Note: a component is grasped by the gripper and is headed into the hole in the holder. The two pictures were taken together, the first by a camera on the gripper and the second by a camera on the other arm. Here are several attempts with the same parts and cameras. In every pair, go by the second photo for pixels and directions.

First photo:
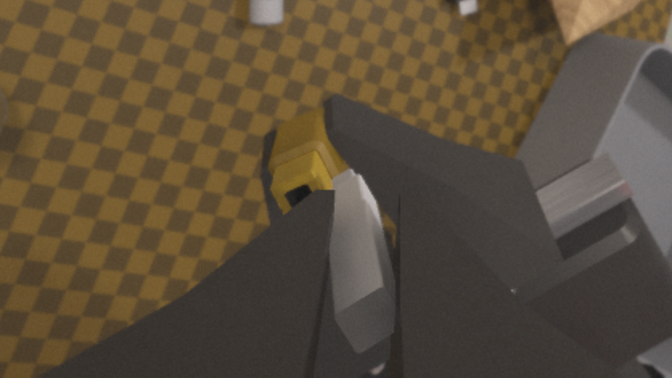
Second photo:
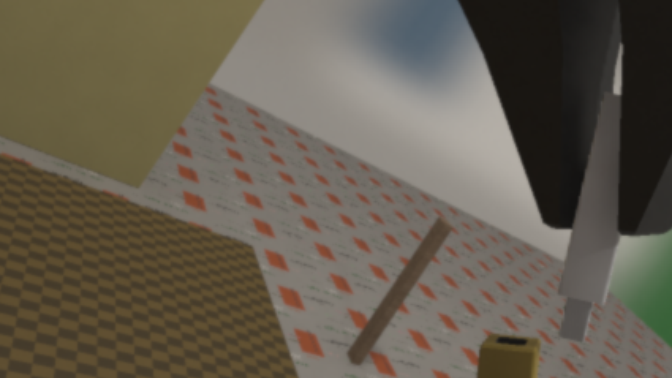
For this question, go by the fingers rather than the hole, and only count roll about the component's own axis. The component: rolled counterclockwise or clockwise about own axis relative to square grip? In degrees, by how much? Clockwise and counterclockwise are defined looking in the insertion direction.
31.7° counterclockwise
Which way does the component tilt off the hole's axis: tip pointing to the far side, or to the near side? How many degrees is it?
0.8° to the far side
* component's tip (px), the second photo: (571, 336)
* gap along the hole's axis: 1.5 mm

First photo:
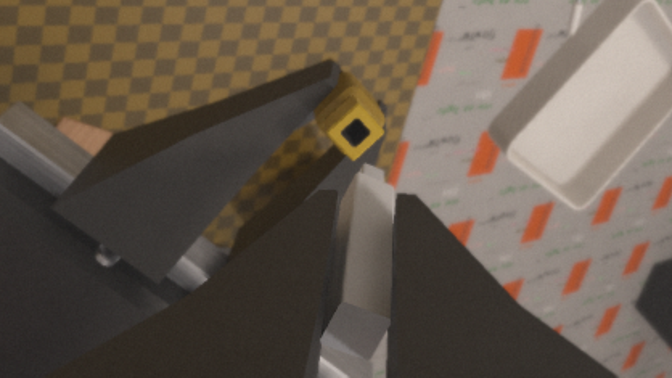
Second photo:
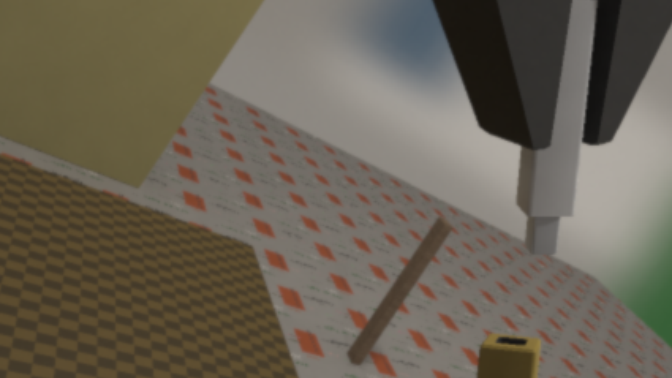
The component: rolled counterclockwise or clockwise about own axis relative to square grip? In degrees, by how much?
21.5° clockwise
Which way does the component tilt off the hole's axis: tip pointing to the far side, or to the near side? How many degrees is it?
14.6° to the far side
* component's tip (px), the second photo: (540, 249)
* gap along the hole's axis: 14.3 mm

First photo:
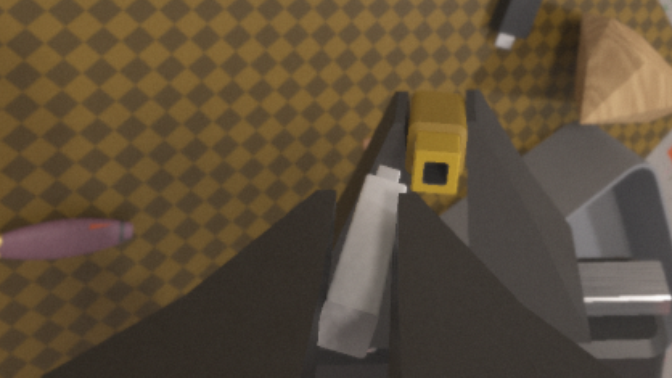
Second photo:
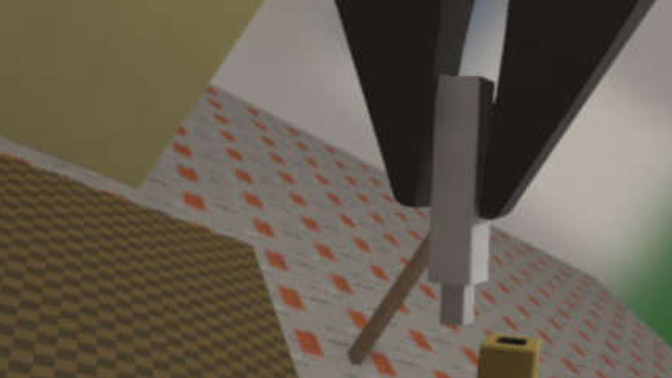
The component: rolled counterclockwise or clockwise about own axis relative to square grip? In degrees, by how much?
11.6° clockwise
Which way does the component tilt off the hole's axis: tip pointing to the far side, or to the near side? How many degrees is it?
0.7° to the near side
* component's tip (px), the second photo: (456, 322)
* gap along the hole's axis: 1.9 mm

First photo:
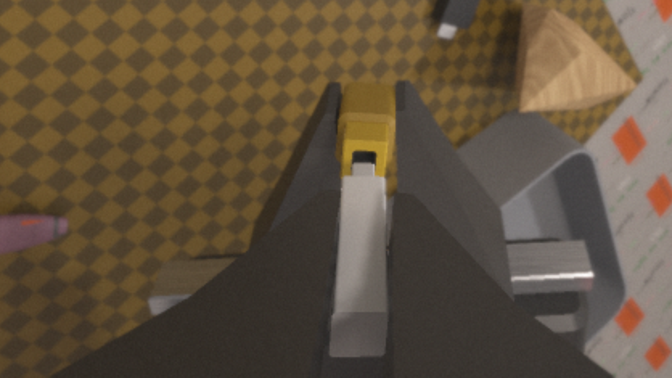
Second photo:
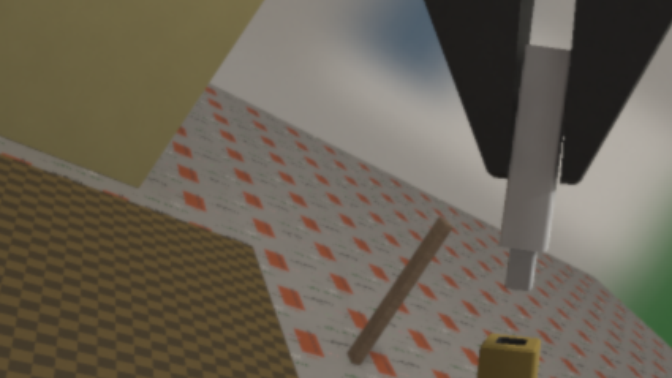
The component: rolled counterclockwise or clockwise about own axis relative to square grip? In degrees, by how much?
0.0°
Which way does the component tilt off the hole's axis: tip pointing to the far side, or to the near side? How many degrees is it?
1.2° to the far side
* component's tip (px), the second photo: (518, 287)
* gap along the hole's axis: 7.7 mm

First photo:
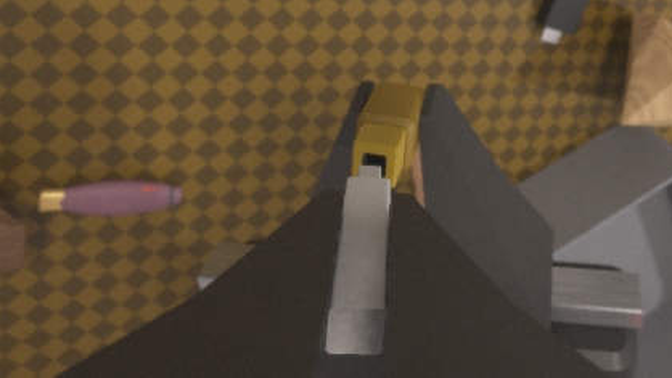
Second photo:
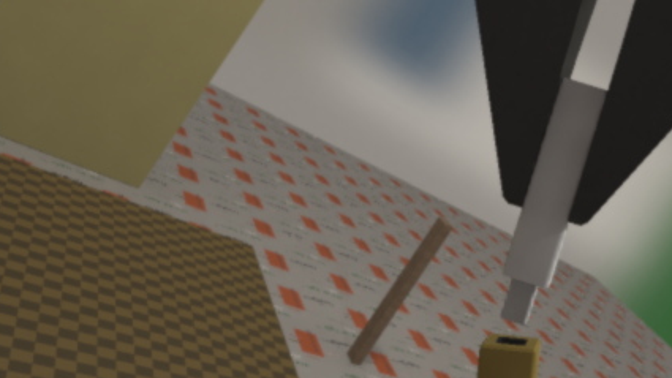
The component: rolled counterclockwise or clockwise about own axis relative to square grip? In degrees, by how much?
0.0°
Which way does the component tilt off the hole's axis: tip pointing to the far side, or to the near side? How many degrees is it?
0.3° to the near side
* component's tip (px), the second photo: (513, 319)
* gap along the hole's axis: 3.3 mm

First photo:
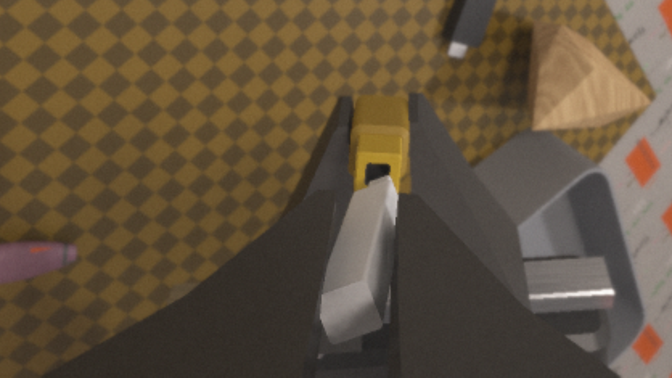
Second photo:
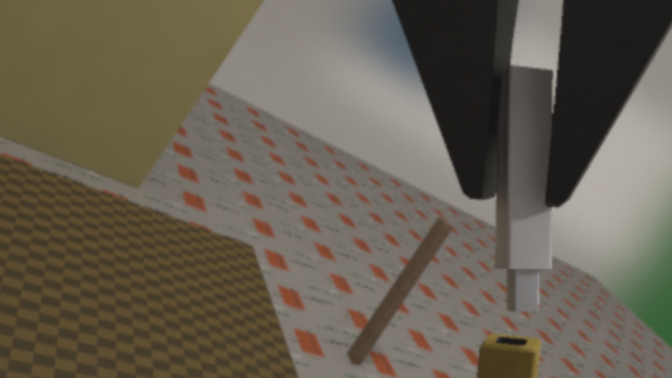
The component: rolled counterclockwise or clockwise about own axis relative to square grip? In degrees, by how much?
25.3° counterclockwise
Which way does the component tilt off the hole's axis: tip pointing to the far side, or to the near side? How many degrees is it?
6.6° to the near side
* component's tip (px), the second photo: (522, 310)
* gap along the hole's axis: 4.7 mm
